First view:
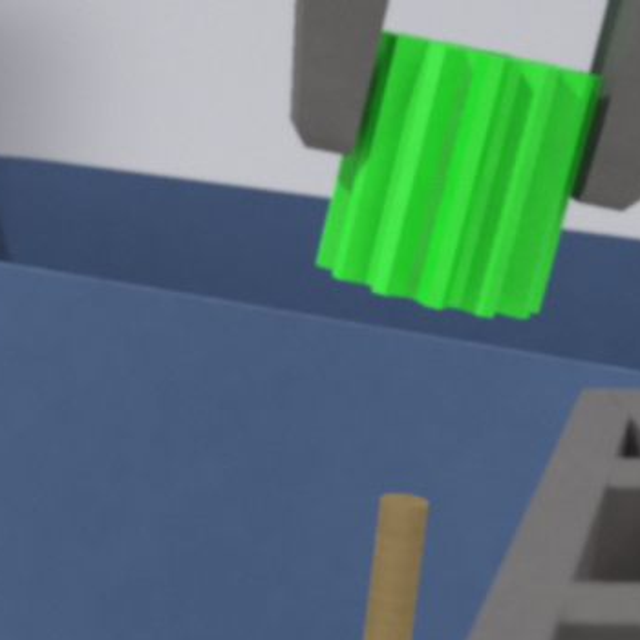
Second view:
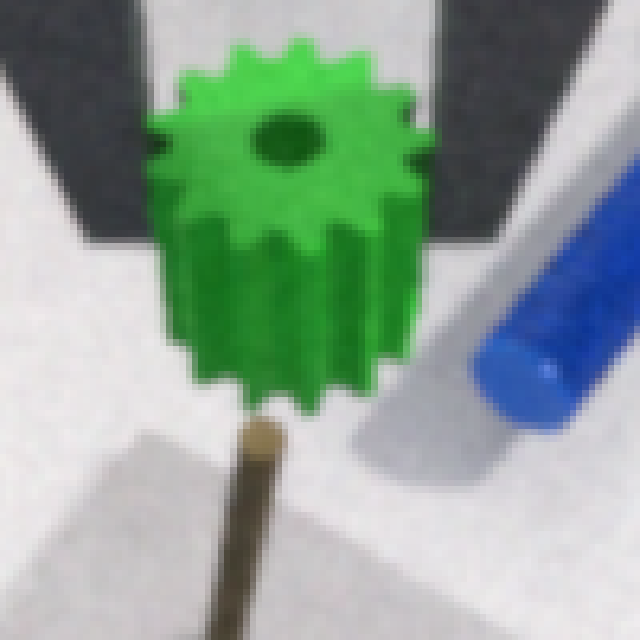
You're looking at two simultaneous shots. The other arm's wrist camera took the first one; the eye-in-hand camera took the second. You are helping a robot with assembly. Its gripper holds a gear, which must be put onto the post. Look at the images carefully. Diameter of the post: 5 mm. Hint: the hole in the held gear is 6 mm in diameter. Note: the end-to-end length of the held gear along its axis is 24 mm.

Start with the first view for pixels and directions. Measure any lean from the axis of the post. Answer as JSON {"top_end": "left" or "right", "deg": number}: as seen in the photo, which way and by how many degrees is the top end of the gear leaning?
{"top_end": "right", "deg": 7}

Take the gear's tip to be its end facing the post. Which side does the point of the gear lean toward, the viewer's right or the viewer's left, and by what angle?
The viewer's left, 7°

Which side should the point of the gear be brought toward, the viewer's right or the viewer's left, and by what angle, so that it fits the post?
The viewer's right, 7°
